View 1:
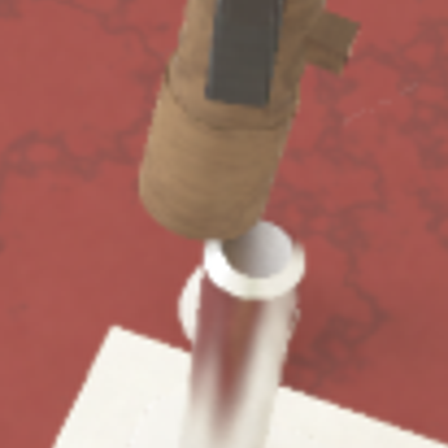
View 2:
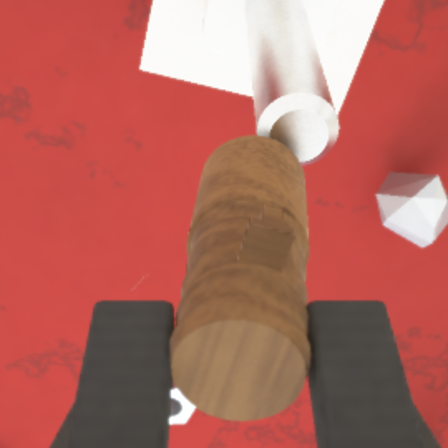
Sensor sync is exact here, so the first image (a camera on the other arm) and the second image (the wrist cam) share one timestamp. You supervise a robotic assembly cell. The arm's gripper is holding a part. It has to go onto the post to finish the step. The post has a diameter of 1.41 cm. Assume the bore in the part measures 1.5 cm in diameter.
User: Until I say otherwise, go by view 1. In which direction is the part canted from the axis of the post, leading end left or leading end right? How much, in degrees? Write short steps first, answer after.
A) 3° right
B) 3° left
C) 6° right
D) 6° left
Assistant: Leading end at x=201, y=192
10 mm back along its center line: x=215, y=145
If it were straight, that would be at x=207, y=148
The difference has a component of 7.1 px right
At about 7.32 px/mm, that's 7.1 / 7.32 = 1.0 mm
Its back end leans asin(1.0 / 10) = 6° that way, so its leading end points left
So: D
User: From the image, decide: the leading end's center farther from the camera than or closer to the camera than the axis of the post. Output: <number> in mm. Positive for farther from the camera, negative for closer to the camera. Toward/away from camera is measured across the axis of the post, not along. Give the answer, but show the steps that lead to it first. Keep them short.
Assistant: View 1: leading end at x=201, y=192, post at x=256, y=249
View 2: leading end at x=252, y=183, post at x=298, y=136
Let g be the gap along the axis, d the offset away from view 1's camera, and s the offset to the right in view 1
s ≈ -8.7 mm
In view 1 it looks 6.5 mm out along the axis: 0.59 g + 0.81 d + 0.02 s = 6.5
In view 2 it looks -9.4 mm across the axis (right is positive): -0.96 d + 0.27 s = -9.4
Solving: g = 1.2 mm, d = 7.3 mm
So: 7.3
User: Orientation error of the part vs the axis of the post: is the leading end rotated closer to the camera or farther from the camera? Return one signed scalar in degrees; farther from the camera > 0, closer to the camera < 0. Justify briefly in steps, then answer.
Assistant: If it were straight, the part would be seen about 37° from end-on
It's seen about 42° from end-on
Its back end leans 42 - 37 = 5° farther from the camera, so its leading end points closer to the camera
So: -5
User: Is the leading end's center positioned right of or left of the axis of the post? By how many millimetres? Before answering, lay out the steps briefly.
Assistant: Leading end at x=201, y=192, post at x=256, y=249
Gap along the axis ≈ 1.3 mm
Pushed straight on, it lands at x=201, y=198
Its miss has a component of 62.1 px left
Scale that way ≈ 7.14 px/mm
Offset = 62.1 / 7.14 = 8.7 mm
So: Left, 8.7 mm
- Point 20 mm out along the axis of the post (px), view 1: x=271, y=160
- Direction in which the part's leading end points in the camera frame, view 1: [-0.16, 0.59, 0.79]
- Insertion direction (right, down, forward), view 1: [-0.05, 0.54, 0.84]
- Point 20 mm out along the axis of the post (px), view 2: x=311, y=202
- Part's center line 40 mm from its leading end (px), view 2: x=241, y=325
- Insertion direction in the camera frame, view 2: [0.00, -0.63, 0.78]
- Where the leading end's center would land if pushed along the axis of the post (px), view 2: x=252, y=179
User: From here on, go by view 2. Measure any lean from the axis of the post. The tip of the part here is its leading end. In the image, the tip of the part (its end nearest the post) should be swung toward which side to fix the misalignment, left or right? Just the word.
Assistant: left
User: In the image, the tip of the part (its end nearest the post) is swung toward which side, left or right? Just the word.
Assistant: right
